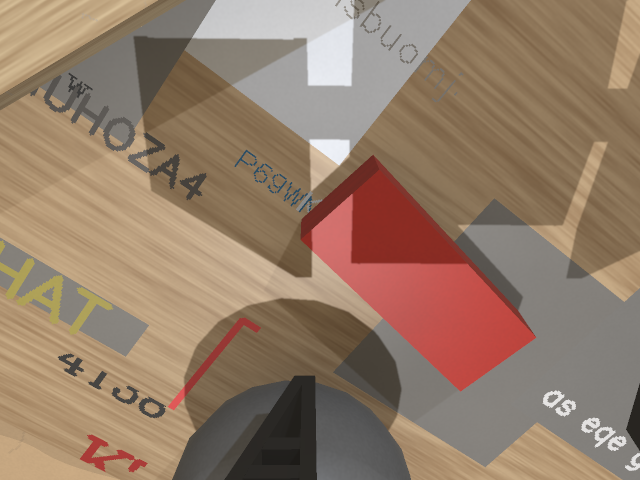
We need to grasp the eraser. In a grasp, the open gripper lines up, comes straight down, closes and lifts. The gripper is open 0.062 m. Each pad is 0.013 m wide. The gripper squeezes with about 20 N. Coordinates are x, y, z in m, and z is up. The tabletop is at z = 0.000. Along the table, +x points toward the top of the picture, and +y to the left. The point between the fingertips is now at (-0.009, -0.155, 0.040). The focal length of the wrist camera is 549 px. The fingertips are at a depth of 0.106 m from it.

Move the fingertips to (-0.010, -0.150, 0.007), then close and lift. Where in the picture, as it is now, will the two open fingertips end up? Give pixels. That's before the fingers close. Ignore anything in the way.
(295, 318) and (544, 318)

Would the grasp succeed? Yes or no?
Yes
